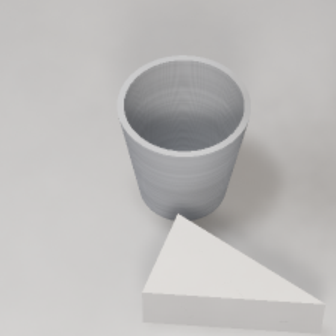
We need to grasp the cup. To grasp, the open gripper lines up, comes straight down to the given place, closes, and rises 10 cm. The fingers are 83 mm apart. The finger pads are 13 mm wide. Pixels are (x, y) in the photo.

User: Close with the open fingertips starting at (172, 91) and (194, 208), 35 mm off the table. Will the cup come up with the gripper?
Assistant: Yes
